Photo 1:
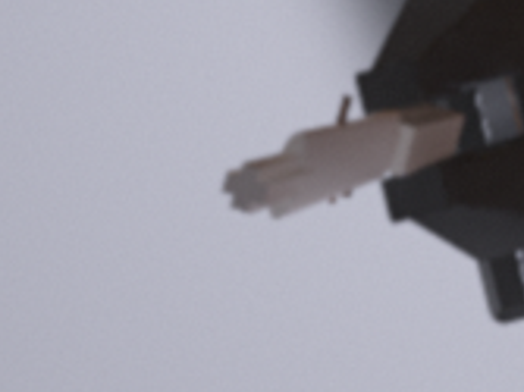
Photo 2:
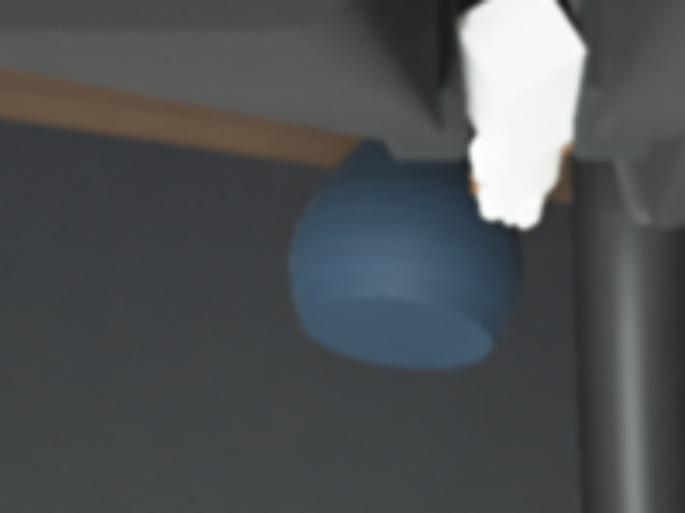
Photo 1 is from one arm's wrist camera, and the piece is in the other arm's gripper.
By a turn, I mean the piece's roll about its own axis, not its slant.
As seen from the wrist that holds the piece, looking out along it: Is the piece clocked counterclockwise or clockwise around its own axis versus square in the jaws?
Counterclockwise
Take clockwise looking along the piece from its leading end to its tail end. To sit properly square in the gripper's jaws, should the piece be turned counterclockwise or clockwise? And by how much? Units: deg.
Counterclockwise, 31.1 deg
